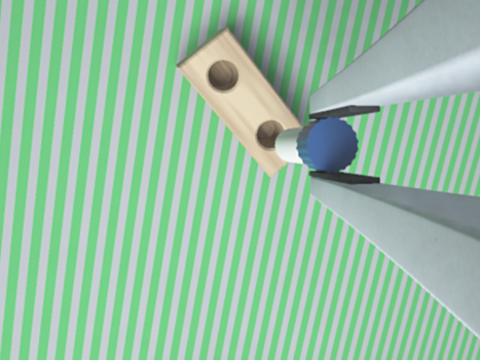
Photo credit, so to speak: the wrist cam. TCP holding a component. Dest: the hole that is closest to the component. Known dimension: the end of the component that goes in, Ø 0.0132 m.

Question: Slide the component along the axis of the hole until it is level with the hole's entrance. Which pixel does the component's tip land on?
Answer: (268, 127)
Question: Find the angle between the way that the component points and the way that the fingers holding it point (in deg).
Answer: 0°
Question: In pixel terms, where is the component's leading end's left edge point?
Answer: (276, 146)
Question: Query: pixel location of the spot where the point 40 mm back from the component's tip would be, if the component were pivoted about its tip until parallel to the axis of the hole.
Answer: (326, 173)
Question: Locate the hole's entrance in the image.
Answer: (271, 134)
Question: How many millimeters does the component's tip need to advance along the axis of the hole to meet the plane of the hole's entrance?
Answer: 37.2 mm
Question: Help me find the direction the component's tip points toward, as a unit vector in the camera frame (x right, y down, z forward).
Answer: [-0.28, 0.00, 0.96]
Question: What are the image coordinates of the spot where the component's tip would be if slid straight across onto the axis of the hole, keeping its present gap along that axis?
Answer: (293, 153)
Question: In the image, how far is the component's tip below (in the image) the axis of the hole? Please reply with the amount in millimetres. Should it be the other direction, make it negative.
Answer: -3.6
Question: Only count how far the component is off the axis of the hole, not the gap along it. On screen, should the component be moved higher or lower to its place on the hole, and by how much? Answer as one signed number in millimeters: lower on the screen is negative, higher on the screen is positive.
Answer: -3.6 mm
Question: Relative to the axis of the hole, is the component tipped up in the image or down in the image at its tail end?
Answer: up
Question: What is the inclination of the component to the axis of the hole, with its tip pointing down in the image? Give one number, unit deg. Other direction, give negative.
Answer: +13
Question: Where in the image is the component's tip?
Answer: (290, 145)
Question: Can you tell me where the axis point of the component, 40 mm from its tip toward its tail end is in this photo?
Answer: (325, 144)
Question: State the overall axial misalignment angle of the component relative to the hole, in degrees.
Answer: 13°
